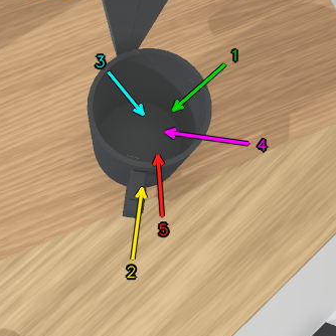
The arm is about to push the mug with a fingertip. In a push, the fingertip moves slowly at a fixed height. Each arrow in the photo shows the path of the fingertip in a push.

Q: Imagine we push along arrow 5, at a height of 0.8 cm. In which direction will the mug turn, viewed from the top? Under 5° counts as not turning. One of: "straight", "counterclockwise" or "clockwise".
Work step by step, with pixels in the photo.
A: The push goes from [162, 215] to [157, 156].
In the photo, it goes mostly up.
The center of mass is at [141, 137]. Projected to the push's height, it's at [138, 147].
The push's line passes right of the center of mass.
Pushing up, right of the center of mass, turns it counterclockwise.
Answer: counterclockwise
